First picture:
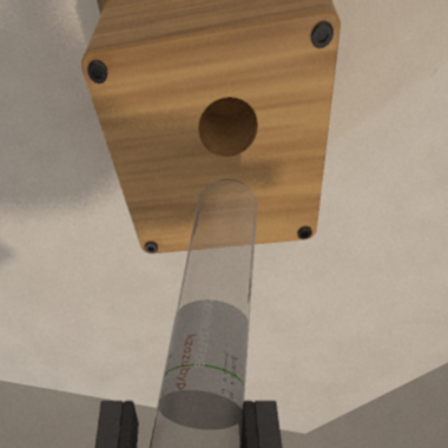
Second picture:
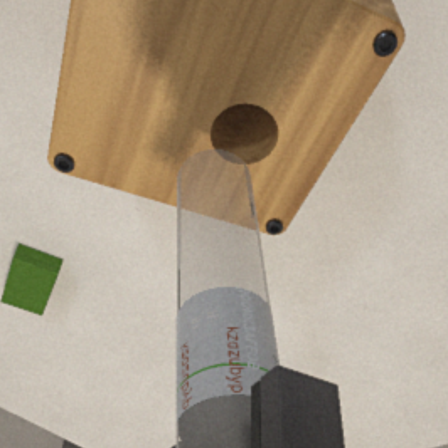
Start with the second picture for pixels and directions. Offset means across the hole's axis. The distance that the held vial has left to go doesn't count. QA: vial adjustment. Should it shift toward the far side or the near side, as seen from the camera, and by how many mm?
Far side, 5.1 mm
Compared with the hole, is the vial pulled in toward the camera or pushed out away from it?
Pulled in
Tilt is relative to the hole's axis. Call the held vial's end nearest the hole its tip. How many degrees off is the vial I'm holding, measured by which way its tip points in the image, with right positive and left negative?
-3°
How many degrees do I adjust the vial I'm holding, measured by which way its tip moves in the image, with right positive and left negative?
3°
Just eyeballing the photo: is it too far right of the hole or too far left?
It's too far left.
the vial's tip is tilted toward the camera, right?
no
